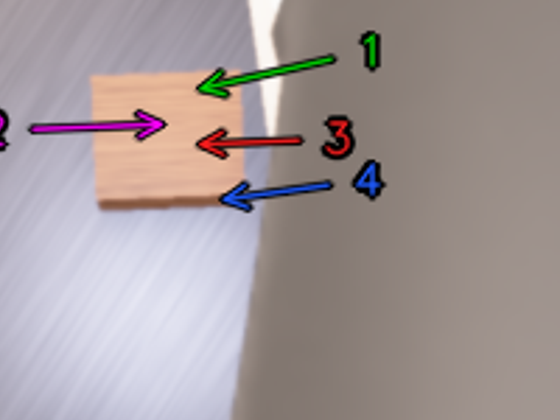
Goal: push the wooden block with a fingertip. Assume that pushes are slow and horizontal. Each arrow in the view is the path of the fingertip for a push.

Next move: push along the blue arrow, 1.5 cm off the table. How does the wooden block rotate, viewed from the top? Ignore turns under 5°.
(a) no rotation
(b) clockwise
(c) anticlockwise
b
